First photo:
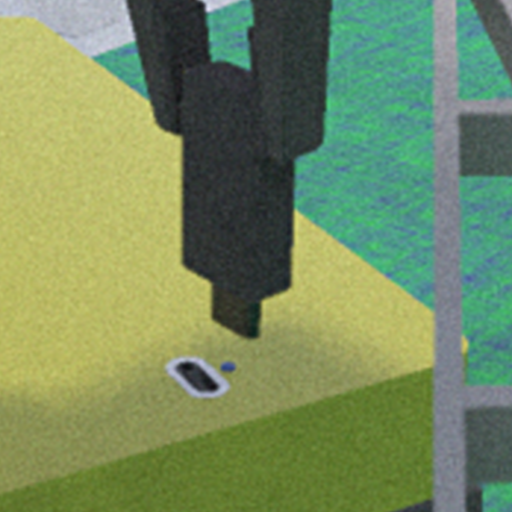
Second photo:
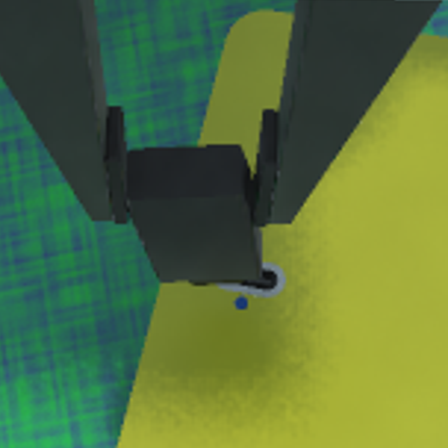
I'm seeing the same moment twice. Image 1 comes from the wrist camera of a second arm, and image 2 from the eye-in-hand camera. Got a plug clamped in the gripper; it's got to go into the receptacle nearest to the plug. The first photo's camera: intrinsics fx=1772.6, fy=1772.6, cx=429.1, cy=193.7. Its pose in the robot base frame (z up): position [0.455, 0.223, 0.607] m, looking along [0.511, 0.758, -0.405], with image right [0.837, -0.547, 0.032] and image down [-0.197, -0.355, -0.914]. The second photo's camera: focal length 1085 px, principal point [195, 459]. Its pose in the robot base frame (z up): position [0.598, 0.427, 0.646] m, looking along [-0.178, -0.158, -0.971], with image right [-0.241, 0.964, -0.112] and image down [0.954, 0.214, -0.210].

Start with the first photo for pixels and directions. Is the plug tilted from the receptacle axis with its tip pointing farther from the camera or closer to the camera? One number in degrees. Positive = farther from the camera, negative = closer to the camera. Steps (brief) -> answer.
If it were straight, the plug would be seen about 62° from end-on
It's seen about 62° from end-on
Its upper end leans 62 - 62 = 0°
Answer: 0
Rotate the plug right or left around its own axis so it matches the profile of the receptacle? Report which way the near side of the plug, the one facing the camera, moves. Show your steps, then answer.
Across its tip, its midline runs from [228, 331] to [243, 325]
Matched to the receptacle, that would run from [226, 330] to [244, 325]
So it's rolled about 13° right
Answer: left
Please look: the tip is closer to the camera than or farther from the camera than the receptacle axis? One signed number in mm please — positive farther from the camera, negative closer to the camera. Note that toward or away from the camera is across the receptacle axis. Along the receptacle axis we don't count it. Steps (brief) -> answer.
The first photo: tip at [235, 328], receptacle at [197, 377]
The second photo: tip at [215, 277], receptacle at [248, 276]
Let g be the gap along the axis, d the offset away from the first photo's camera, and s the offset to the right in the first photo
s ≈ 5.0 mm
In the first photo it looks 6.0 mm out along the axis: 0.87 g + 0.5 d - 0.01 s = 6.0
In the second photo it looks 0.7 mm out along the axis: 0.37 g - 0.7 d - 0.61 s = 0.7
Solving: g = 7.7 mm, d = -1.3 mm
Answer: -1.3
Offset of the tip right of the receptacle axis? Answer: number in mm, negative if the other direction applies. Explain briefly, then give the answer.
Tip at [235, 328], receptacle at [197, 377]
Gap along the axis ≈ 7.7 mm
Pushed straight in, it lands at [236, 381]
Its miss has a component of 39.2 px right
Scale that way ≈ 7.87 px/mm
Offset = 39.2 / 7.87 = 5.0 mm
Answer: 5.0
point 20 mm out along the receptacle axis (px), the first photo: [193, 236]
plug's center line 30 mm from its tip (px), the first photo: [238, 105]
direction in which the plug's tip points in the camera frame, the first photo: [-0.05, 0.91, 0.40]
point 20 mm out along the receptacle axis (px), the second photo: [238, 219]
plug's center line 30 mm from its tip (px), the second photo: [187, 185]
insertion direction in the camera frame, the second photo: [0.11, 0.21, 0.97]
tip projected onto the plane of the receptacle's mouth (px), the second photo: [220, 296]
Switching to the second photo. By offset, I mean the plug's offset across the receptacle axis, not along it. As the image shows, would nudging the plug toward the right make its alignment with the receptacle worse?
No
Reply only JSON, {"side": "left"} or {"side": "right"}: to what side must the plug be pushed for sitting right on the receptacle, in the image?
{"side": "right"}
